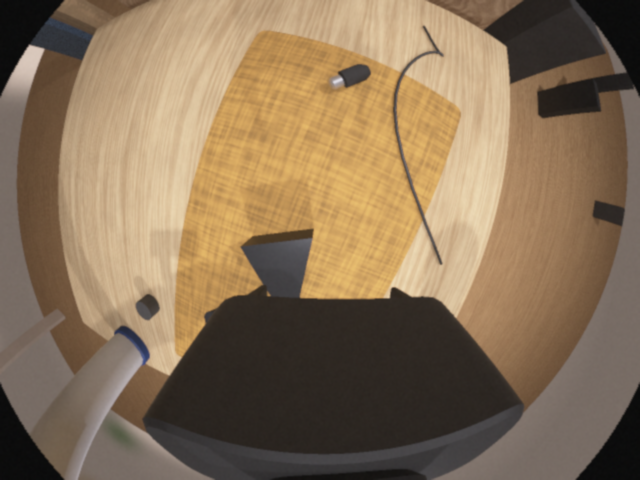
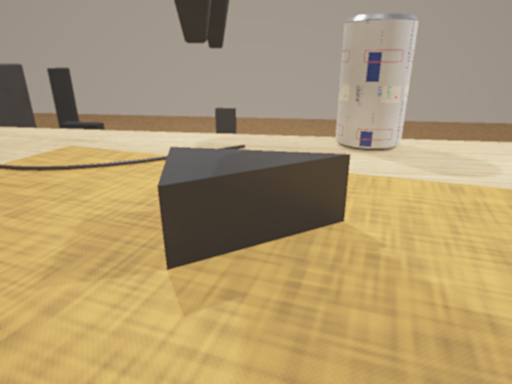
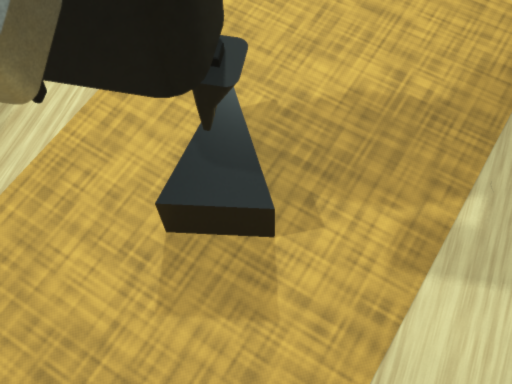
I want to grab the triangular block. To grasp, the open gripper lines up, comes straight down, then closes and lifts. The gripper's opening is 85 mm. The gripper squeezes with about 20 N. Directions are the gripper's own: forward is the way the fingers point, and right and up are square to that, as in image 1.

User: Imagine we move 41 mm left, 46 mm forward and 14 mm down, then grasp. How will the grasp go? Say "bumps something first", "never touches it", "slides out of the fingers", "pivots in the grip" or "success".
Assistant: never touches it

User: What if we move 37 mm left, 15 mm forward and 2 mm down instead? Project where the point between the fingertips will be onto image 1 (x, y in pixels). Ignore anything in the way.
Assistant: (278, 284)

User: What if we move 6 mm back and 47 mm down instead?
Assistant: (326, 349)

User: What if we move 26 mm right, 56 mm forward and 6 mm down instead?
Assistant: (355, 269)

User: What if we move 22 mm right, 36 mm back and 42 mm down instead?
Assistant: (362, 373)

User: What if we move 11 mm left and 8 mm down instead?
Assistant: (313, 302)

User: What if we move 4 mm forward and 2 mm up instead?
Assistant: (329, 287)

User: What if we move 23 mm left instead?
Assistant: (295, 291)

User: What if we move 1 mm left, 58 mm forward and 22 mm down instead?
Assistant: (325, 282)
